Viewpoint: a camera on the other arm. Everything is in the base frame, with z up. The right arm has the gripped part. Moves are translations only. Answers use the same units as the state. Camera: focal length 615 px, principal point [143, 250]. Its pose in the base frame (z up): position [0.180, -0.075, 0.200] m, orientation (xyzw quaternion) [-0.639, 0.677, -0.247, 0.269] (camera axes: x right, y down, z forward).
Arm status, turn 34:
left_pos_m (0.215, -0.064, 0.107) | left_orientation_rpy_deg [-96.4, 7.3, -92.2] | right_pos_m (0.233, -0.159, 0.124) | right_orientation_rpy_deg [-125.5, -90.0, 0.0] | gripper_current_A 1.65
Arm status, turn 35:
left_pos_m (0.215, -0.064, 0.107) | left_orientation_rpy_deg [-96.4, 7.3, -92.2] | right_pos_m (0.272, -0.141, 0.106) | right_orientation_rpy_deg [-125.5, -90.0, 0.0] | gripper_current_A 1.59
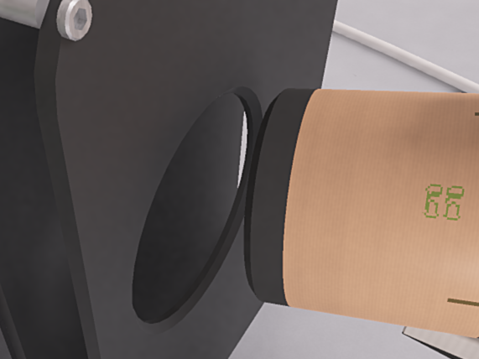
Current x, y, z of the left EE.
(0.215, -0.064, 0.107)
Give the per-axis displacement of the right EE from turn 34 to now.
(0.039, 0.018, -0.018)
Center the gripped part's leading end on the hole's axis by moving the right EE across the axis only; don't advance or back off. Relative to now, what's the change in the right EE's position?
(-0.009, 0.007, -0.002)
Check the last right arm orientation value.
[-125.5, -90.0, 0.0]
